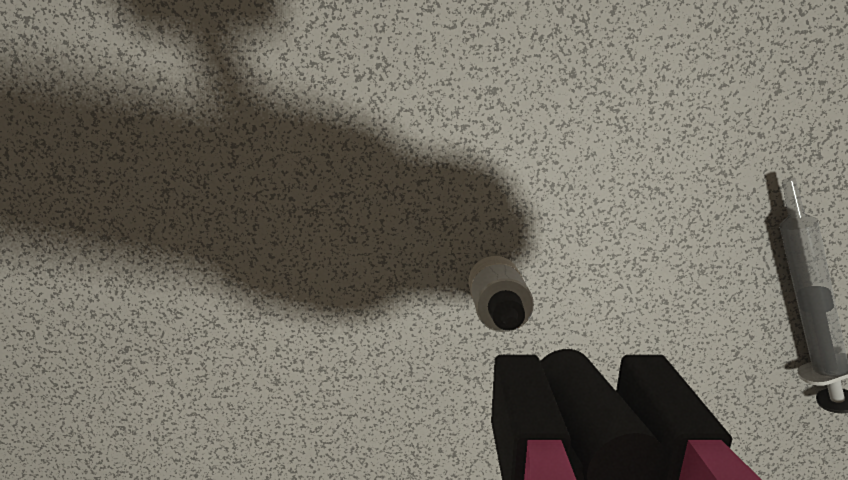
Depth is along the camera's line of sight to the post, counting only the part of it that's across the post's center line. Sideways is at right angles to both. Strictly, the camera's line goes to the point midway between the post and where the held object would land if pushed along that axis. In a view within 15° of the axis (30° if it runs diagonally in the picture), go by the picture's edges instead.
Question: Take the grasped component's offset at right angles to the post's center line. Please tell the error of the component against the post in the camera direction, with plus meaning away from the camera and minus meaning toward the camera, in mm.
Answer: +4 mm

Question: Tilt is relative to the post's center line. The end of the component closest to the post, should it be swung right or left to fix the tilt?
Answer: It should be swung right.

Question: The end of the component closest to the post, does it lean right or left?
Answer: It leans left.

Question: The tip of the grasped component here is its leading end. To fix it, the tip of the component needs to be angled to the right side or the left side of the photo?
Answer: It needs to be angled to the right side.

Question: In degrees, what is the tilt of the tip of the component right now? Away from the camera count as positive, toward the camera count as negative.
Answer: -5°

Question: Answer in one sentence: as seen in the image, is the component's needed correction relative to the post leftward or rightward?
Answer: Its needed correction is leftward.
